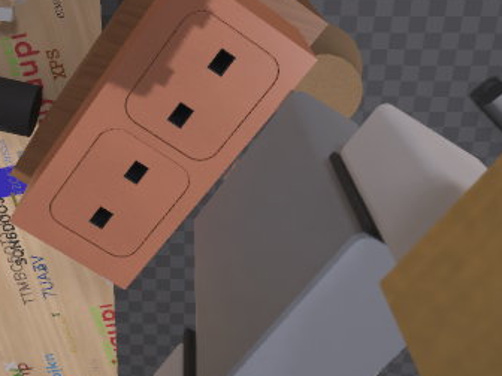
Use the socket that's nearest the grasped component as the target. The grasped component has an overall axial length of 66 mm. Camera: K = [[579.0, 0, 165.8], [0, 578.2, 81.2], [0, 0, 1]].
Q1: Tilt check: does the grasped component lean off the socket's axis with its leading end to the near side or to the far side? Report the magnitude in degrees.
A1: Near side, 1 degree
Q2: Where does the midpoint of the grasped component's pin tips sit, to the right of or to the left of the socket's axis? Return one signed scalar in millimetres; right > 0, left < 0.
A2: 15.0
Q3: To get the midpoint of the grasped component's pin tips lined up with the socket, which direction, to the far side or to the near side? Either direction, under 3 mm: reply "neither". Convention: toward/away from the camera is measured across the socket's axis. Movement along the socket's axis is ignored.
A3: neither
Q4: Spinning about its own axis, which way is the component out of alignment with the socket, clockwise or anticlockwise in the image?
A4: It's out anticlockwise.
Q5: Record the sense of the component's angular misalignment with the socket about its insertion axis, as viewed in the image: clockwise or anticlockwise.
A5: anticlockwise
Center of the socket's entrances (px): (200, 89)
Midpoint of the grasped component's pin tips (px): (262, 138)
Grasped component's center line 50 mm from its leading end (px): (299, 276)
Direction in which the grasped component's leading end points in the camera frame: [0.03, -0.36, 0.93]
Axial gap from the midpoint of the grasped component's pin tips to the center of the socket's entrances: 42.6 mm
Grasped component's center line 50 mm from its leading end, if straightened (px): (296, 271)
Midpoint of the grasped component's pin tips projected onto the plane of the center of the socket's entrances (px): (247, 78)
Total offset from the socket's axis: 15.0 mm
